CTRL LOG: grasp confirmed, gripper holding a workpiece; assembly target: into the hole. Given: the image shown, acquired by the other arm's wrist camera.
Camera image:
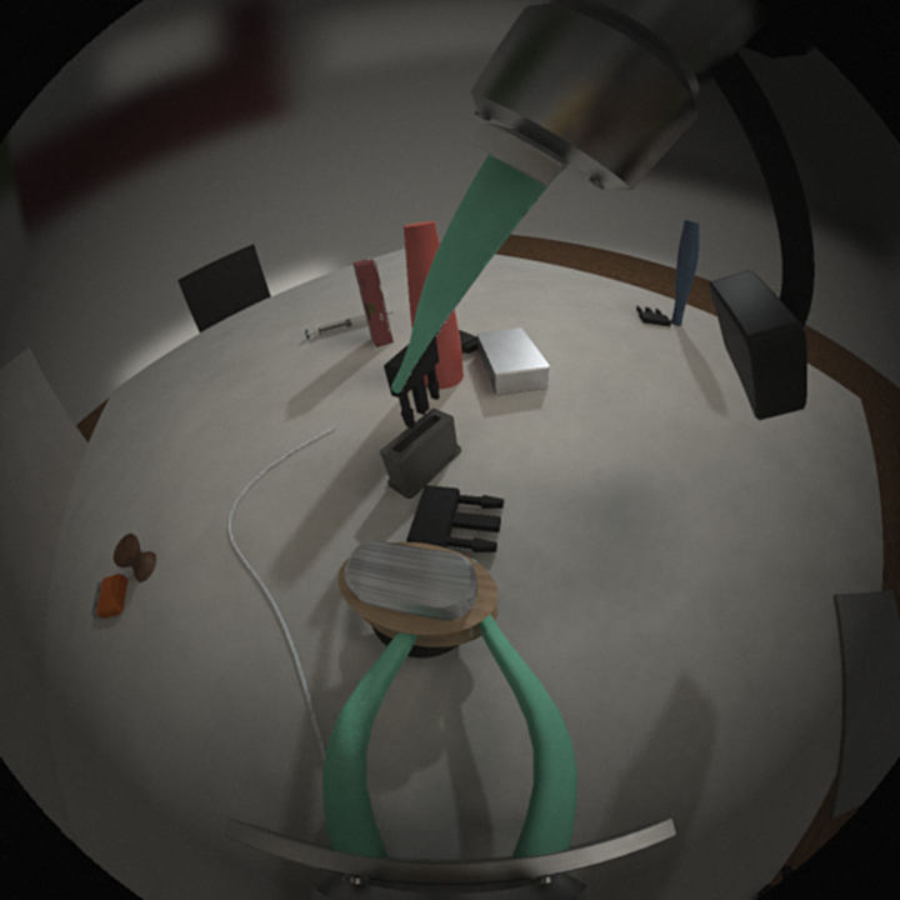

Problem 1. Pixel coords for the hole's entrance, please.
(417, 432)

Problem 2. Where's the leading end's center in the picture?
(423, 411)

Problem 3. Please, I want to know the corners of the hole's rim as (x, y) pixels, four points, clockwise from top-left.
(391, 449), (433, 414), (442, 418), (399, 453)

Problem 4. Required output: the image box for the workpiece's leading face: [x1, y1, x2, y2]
[405, 395, 440, 428]

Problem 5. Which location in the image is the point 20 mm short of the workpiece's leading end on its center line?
(417, 383)

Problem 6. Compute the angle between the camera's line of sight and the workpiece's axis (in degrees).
49

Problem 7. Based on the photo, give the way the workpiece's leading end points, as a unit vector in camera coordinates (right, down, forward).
[0.10, 0.66, 0.75]

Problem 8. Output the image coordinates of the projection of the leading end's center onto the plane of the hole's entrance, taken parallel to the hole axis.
(423, 413)

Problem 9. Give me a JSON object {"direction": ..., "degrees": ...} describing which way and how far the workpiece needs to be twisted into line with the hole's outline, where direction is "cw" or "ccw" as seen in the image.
{"direction": "cw", "degrees": 9}

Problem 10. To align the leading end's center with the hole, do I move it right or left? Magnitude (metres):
0.0058 m left

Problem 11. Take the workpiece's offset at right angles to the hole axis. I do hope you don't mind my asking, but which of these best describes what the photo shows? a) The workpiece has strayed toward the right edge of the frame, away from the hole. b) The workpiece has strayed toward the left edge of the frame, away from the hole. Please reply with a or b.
a

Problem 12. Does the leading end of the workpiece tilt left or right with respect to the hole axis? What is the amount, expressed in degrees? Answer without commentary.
0°

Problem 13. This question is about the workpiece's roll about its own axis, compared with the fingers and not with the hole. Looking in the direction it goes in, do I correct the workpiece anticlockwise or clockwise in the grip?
anticlockwise

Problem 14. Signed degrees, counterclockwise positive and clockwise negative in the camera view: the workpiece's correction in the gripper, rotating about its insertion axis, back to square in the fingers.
11°

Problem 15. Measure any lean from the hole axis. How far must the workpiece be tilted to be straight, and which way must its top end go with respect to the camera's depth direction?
5 degrees, top end away from the camera

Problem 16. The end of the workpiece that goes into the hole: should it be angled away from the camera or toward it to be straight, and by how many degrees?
Toward the camera, 5°

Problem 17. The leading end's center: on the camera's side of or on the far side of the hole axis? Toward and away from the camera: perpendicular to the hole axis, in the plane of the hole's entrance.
far side

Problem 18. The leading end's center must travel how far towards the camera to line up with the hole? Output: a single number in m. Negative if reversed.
0.0153
